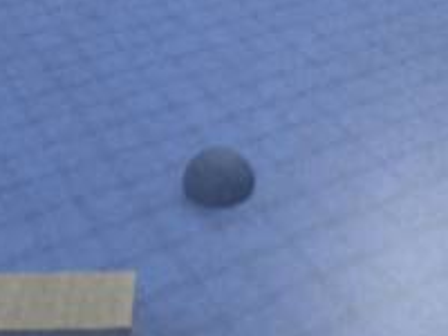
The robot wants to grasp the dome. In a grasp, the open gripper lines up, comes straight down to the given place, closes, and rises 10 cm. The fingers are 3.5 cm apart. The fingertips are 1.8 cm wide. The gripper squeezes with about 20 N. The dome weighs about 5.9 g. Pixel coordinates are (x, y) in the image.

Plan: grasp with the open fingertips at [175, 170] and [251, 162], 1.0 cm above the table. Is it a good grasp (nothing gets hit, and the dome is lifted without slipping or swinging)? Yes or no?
No
